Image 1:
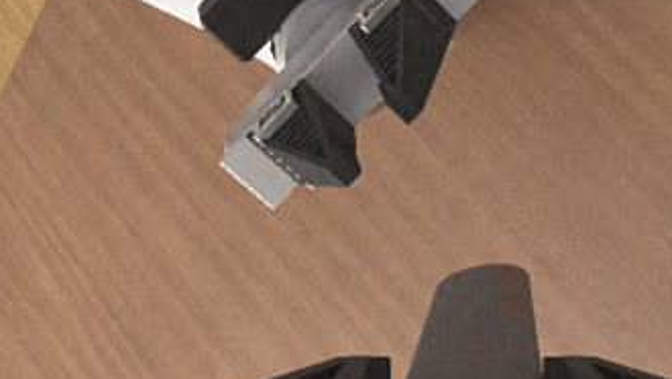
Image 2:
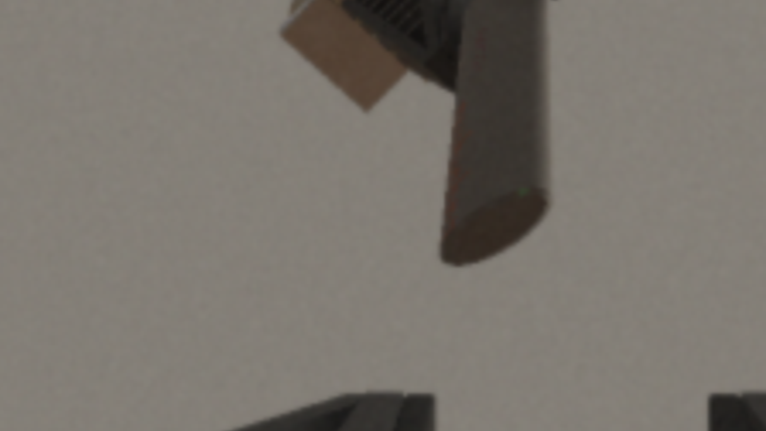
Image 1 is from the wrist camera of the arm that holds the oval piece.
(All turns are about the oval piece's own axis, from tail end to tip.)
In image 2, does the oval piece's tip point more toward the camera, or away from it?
Toward
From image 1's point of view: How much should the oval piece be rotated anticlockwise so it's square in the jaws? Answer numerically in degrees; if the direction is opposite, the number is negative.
-11
